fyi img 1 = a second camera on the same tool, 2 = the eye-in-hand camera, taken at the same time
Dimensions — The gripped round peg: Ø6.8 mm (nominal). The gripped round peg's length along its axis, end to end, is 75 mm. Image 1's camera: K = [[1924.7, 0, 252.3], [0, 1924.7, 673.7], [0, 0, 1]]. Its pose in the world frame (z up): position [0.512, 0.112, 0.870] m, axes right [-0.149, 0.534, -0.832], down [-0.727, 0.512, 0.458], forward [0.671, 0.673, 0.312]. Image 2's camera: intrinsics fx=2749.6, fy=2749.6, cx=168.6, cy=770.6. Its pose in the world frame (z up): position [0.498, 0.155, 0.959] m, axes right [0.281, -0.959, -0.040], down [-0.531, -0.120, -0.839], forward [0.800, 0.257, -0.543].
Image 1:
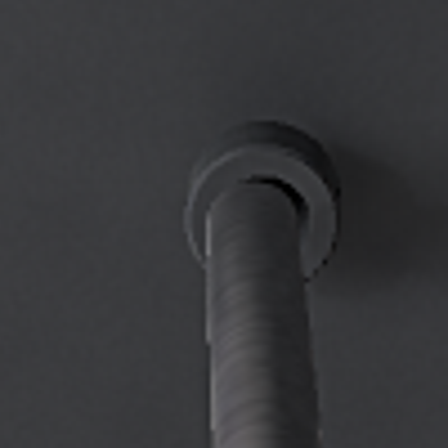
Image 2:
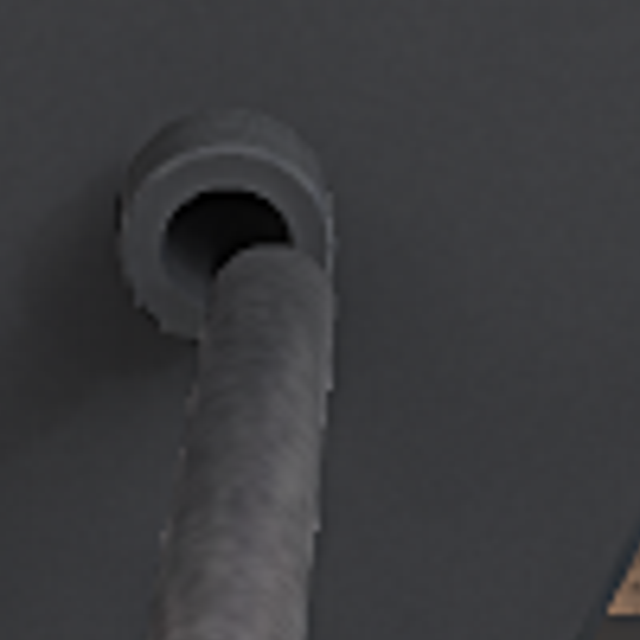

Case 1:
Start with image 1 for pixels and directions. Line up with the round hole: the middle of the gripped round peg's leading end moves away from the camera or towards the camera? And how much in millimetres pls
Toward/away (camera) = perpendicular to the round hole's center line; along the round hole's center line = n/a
away, 2.3 mm
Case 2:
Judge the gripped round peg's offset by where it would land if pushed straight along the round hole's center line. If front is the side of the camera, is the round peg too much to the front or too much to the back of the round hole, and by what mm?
Too much to the front, 2.3 mm.
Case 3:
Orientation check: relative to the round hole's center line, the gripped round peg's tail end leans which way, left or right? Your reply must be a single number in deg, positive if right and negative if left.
+2
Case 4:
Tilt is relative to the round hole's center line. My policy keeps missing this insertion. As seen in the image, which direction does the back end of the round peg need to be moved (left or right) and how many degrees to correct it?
Left, 2 degrees
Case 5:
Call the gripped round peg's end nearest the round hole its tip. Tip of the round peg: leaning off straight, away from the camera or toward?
Toward
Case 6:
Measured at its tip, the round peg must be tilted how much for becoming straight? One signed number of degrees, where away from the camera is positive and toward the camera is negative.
+5°
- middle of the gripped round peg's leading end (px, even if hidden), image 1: (251, 219)
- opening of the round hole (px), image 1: (263, 223)
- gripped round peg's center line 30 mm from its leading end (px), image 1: (266, 428)
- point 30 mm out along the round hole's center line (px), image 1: (260, 388)
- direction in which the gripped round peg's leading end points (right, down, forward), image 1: [-0.03, -0.62, 0.79]
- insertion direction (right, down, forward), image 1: [0.01, -0.55, 0.83]
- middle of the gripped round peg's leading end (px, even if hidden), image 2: (273, 299)
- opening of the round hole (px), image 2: (227, 251)
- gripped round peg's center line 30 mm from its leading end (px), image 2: (236, 558)
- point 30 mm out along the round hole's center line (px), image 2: (241, 498)
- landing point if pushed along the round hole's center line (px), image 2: (269, 259)
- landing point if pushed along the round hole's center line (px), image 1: (252, 194)
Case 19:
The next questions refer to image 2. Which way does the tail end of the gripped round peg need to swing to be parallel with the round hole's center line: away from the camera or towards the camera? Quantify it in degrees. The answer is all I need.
away, 1 degree
